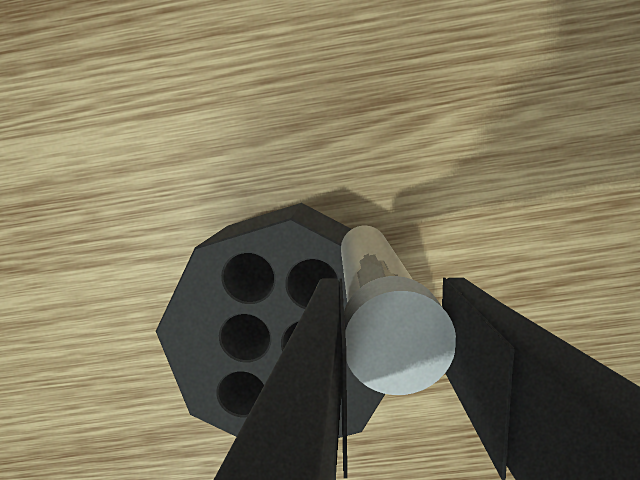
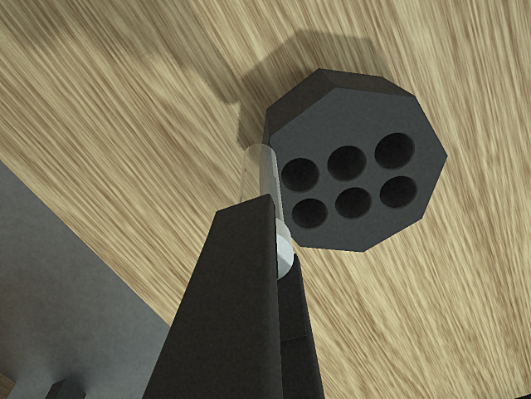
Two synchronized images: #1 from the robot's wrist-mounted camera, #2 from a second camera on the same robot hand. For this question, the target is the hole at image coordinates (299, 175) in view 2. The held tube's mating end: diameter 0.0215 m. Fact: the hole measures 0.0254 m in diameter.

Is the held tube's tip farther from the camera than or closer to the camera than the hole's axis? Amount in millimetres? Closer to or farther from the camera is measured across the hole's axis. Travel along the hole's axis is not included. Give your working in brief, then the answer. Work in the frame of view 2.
View 2: tip at [259, 158], hole at [299, 175]
View 1: tip at [364, 247], hole at [312, 284]
Let g be the gap along the axis, d the offset away from view 2's camera, and s the offset to the right in view 2
s ≈ -24.7 mm
In view 2 it looks -17.0 mm out along the axis: 0.45 g + 0.89 d + 0.1 s = -17.0
In view 1 it looks 20.7 mm across the axis (right is positive): -1.0 d - 0.04 s = 20.7
Solving: g = 6.7 mm, d = -19.7 mm
So: Closer, 19.7 mm

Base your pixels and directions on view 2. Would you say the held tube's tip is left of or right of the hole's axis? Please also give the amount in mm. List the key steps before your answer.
Tip at [259, 158], hole at [299, 175]
Gap along the axis ≈ 7.3 mm
Pushed straight in, it lands at [259, 154]
Its miss has a component of 37.1 px left
Scale that way ≈ 1.5 px/mm
Offset = 37.1 / 1.5 = 24.7 mm
So: Left, 24.7 mm
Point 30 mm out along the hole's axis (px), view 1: [309, 306]
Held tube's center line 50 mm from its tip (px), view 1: [375, 279]
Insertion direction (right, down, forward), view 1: [0.04, -0.20, 0.98]
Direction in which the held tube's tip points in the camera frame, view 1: [0.02, -0.20, 0.98]
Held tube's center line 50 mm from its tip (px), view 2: [259, 195]
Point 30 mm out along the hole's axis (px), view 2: [305, 197]
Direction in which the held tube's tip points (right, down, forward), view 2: [-0.02, -0.48, 0.88]
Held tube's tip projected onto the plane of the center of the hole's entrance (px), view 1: [363, 244]
